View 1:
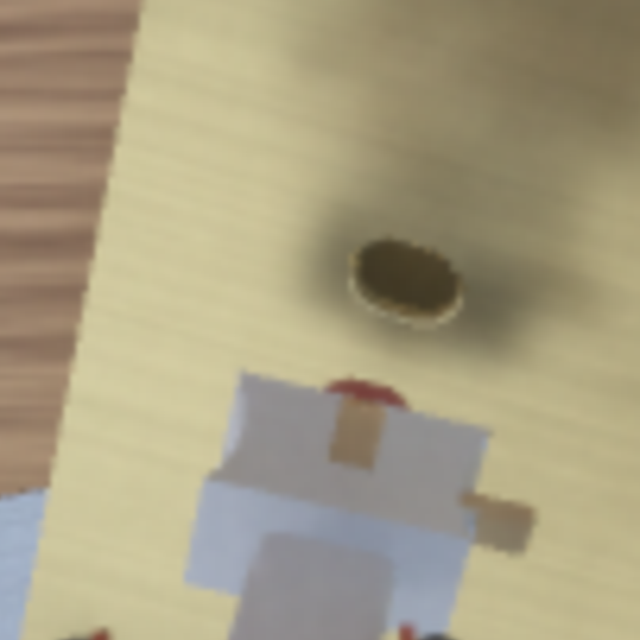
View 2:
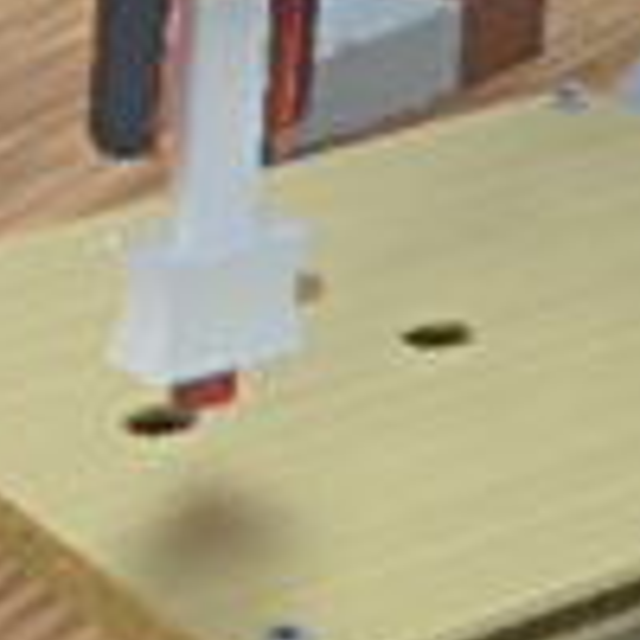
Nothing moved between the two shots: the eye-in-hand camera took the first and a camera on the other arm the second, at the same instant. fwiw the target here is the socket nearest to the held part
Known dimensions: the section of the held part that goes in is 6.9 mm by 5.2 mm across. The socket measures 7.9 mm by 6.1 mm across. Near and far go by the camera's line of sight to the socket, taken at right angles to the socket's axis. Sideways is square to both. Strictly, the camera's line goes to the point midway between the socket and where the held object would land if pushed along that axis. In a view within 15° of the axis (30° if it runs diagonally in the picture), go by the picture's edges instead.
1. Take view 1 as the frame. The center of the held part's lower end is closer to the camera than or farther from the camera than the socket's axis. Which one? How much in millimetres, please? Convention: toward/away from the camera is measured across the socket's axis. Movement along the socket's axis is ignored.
farther, 7.7 mm
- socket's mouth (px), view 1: (405, 283)
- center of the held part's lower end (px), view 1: (364, 409)
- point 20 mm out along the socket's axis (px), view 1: (347, 445)
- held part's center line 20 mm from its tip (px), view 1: (319, 589)
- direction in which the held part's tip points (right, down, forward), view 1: [0.03, -0.55, 0.84]
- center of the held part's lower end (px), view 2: (202, 398)
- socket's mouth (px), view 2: (160, 419)
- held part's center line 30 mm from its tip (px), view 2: (218, 107)
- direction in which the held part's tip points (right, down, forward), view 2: [0.02, 0.88, 0.47]
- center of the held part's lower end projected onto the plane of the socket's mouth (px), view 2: (202, 448)
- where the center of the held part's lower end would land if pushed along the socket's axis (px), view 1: (379, 366)
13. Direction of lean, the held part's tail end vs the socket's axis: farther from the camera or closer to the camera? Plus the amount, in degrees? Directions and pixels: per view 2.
farther, 2 degrees
